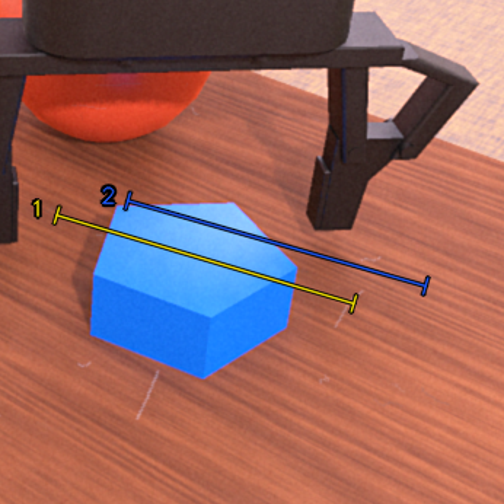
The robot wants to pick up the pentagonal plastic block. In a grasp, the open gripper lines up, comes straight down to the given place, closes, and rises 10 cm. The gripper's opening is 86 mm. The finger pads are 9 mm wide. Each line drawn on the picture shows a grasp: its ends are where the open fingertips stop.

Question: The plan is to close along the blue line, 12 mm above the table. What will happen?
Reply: A finger catches its edge, and pushes it aside.
